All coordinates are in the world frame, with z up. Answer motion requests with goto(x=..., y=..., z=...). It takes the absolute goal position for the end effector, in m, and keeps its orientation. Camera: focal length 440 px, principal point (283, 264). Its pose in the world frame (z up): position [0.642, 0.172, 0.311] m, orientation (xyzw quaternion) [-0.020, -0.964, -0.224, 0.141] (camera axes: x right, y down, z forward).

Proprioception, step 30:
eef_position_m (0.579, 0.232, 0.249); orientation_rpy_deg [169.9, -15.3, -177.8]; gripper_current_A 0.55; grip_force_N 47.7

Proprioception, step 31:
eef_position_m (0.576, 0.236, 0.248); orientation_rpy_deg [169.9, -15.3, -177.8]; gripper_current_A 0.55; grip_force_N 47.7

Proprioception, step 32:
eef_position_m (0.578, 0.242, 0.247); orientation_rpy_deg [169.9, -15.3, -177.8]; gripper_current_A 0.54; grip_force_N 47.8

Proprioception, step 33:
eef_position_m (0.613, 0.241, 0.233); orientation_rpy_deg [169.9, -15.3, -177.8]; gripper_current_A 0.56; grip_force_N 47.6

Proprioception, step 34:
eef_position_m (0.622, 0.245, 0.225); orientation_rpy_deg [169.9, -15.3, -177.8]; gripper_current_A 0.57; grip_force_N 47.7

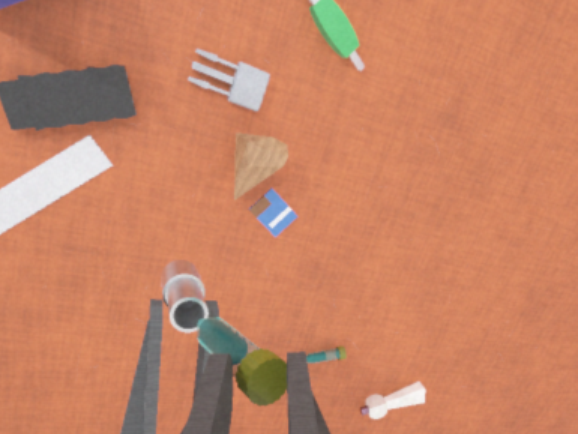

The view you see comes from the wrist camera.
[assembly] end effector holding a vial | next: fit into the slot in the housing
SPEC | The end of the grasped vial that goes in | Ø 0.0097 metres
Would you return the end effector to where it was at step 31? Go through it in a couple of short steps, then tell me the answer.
Now at (0.622, 0.245, 0.225)
Move by (-0.046, -0.009, 0.023)
x: 0.622 - 0.046 = 0.576
y: 0.245 - 0.009 = 0.236
z: 0.225 + 0.023 = 0.248
So: goto(x=0.576, y=0.236, z=0.248)
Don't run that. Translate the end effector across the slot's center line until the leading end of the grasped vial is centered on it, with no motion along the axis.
goto(x=0.625, y=0.246, z=0.225)
